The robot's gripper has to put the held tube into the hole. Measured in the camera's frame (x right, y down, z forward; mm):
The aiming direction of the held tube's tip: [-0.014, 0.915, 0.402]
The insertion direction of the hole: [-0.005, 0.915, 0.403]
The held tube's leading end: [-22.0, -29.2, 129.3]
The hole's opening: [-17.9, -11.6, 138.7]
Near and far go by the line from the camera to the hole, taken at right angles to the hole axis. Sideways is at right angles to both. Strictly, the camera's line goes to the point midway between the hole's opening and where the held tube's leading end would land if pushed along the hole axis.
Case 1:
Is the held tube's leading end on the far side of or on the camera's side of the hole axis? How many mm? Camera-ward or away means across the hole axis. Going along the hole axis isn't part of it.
0.9 mm to the camera's side

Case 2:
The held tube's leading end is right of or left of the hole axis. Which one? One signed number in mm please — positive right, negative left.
-4.3

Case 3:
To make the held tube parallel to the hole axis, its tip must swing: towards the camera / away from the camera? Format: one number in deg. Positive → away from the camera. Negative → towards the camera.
0
